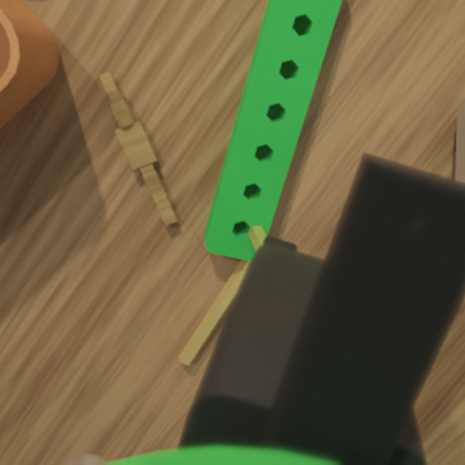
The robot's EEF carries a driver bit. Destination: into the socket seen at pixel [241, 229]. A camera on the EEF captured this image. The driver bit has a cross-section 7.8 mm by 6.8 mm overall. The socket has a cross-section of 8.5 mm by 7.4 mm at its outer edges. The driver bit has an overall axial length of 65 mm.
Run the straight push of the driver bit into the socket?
No. Roll the driver bit 11° anticlockwise, as seen from its tail end. Shift the driver bit 5.9 mm to the left and 3.9 mm nearer to the camera. Then push it straight in.
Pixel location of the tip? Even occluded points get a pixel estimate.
(256, 232)
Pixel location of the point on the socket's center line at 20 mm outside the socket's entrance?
(246, 246)
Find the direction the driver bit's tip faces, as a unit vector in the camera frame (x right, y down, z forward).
[-0.17, -0.26, 0.95]
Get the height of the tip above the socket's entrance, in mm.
0.3 mm
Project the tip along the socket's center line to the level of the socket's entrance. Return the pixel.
(256, 232)
